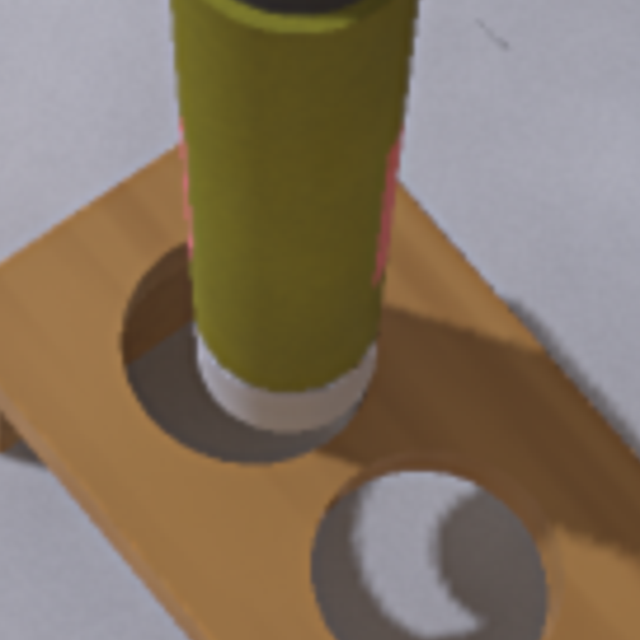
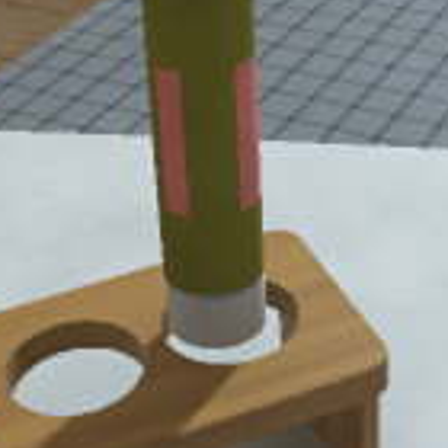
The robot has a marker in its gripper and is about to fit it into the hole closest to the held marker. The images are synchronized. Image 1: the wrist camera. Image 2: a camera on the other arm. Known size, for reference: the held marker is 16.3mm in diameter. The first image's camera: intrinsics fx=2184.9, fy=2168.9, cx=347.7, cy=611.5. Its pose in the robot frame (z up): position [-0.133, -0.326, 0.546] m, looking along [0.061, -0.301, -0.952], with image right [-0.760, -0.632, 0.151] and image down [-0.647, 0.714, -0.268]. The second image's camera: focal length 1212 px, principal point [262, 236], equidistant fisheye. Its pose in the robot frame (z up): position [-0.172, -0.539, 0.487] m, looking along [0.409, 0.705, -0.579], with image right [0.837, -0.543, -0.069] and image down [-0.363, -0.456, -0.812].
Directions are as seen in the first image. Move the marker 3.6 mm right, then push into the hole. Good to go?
No. That move goes the wrong way. Tilt the marker's top 6° right, pivoting on its bottom. Shift the marker 3.6 mm left. Then guide it straight in.

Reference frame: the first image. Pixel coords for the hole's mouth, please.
[248, 345]

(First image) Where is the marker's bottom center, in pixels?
[286, 353]

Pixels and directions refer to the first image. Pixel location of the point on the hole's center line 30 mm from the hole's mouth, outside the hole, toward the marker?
[288, 201]

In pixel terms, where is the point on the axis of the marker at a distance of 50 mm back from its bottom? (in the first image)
[292, 80]

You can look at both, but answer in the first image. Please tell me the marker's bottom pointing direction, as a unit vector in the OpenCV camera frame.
[-0.04, 0.27, 0.96]

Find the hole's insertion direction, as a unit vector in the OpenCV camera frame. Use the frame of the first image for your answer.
[-0.15, 0.27, 0.95]

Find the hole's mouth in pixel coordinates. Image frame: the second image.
[230, 317]

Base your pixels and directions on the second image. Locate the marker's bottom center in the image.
[217, 325]

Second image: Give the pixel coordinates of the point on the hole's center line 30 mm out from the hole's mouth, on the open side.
[213, 166]

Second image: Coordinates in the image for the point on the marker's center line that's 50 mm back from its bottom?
[199, 39]

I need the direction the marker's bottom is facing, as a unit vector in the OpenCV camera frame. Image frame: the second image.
[0.04, 0.87, 0.49]

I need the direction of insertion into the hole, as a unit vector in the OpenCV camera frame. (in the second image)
[0.07, 0.81, 0.58]

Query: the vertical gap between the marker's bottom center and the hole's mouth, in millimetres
1.0 mm

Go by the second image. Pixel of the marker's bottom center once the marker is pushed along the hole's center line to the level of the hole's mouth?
[218, 329]

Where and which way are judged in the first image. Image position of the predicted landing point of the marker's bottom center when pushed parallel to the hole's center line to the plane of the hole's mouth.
[285, 357]

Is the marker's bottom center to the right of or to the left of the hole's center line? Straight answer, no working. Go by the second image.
left

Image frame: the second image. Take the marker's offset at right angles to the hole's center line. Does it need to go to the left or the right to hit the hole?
right

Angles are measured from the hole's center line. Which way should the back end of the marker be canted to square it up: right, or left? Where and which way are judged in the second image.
It should be canted left.
